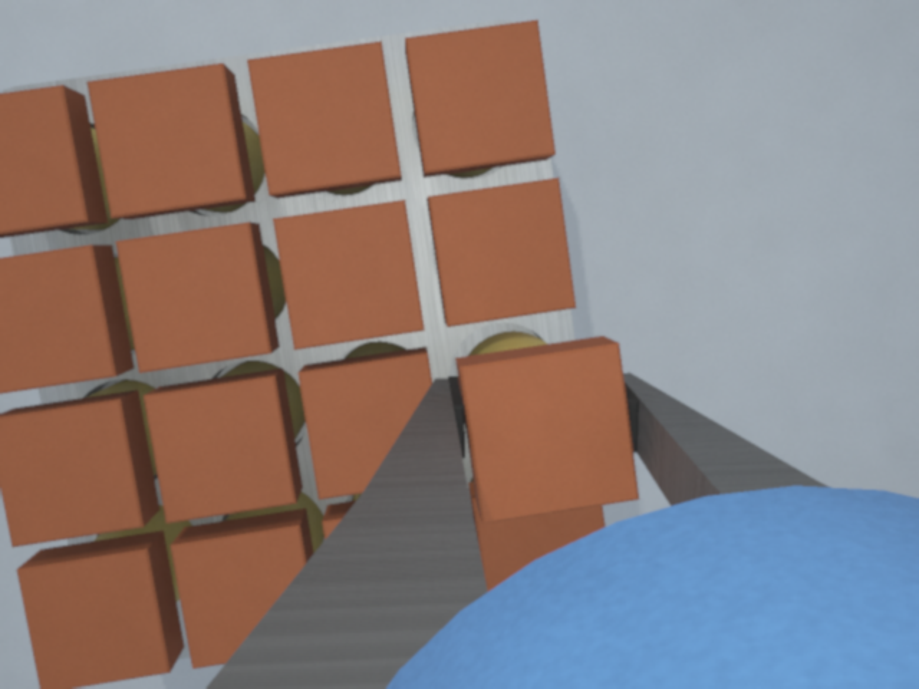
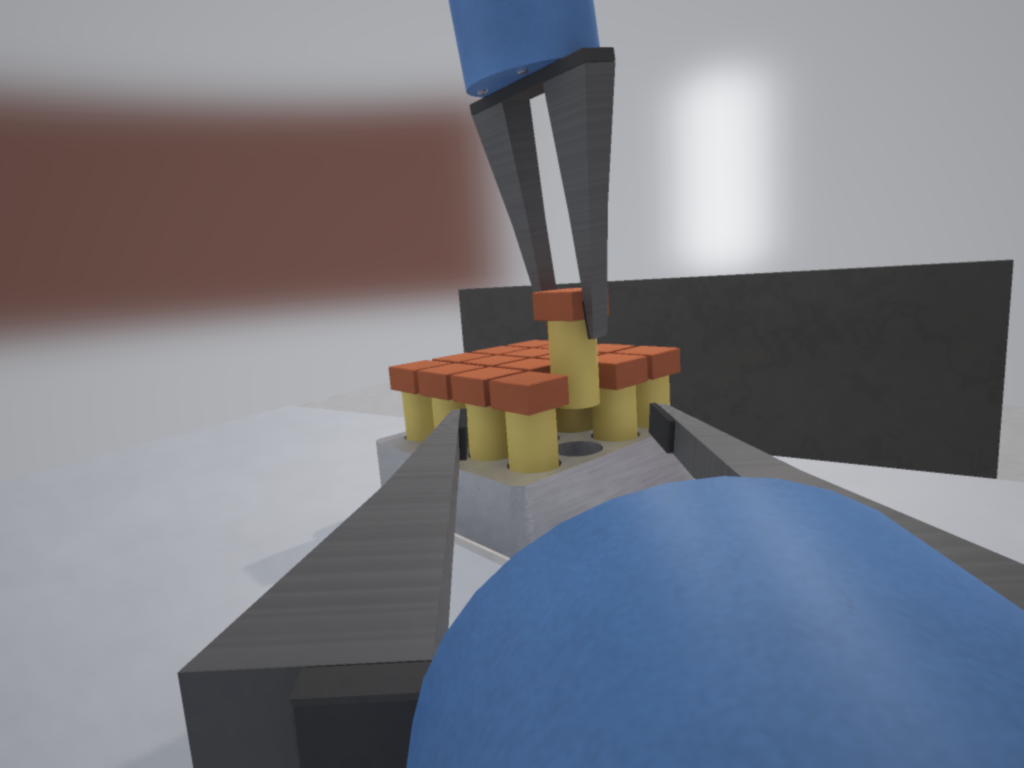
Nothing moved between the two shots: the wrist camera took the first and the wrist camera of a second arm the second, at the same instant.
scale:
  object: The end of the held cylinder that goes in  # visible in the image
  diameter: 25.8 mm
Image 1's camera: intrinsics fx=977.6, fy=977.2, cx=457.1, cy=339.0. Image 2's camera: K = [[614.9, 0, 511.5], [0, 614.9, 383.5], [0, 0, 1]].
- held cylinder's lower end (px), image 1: (512, 384)
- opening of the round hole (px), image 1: (503, 376)
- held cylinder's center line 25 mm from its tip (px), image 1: (525, 401)
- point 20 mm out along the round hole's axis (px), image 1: (511, 387)
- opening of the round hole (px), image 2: (577, 448)
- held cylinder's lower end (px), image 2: (576, 403)
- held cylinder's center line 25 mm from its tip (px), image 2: (573, 358)
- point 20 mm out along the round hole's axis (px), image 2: (575, 413)
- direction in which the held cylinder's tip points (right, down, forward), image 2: [0.07, 0.98, 0.19]
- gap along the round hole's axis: 25 mm
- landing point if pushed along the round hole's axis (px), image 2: (578, 447)
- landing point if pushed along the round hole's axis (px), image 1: (502, 371)
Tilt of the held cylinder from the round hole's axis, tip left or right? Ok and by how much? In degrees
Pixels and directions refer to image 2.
0.0°
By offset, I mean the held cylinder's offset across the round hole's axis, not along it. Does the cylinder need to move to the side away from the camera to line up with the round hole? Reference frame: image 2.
No
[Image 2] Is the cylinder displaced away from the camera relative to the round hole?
Yes
